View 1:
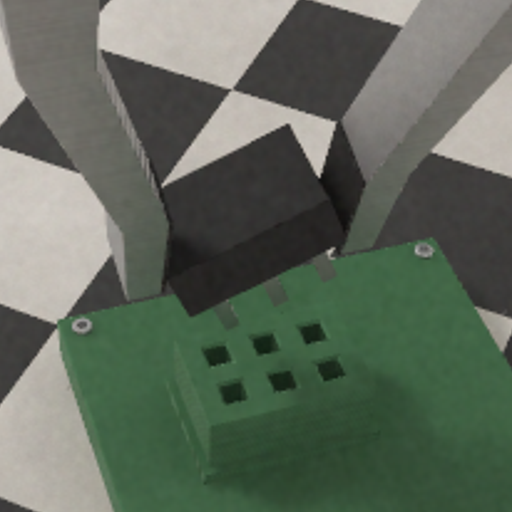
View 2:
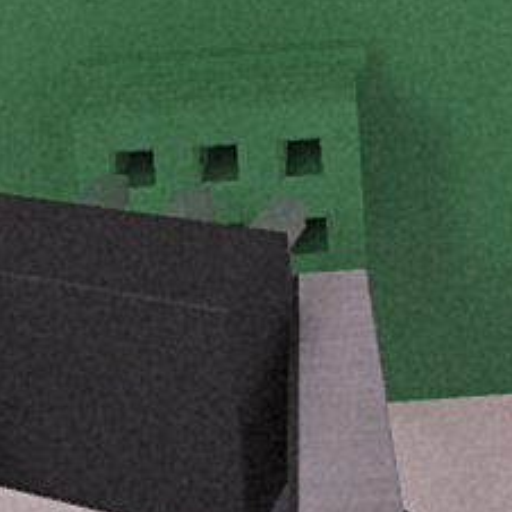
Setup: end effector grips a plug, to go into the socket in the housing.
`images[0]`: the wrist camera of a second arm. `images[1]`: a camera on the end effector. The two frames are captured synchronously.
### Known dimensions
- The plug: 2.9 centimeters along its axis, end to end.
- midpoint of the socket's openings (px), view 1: (274, 360)
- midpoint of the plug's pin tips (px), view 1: (270, 279)
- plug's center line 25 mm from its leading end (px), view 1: (234, 211)
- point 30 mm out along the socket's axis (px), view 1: (280, 271)
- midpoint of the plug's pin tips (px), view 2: (204, 244)
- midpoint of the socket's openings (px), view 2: (222, 205)
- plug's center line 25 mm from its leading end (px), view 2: (94, 373)
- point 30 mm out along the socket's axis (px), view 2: (199, 335)
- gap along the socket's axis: 21.1 mm
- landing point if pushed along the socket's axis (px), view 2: (220, 164)
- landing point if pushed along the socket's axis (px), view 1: (266, 341)

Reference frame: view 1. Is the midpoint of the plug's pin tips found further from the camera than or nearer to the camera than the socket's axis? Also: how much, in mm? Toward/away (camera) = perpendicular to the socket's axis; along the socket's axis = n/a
further, 5.9 mm

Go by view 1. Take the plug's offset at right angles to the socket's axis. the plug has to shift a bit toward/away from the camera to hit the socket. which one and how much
toward, 5.9 mm

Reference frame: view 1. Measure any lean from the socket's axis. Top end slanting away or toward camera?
toward

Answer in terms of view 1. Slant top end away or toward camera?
away

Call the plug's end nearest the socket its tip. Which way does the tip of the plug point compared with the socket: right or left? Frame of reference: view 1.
Right

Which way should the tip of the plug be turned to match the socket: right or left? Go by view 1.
Left
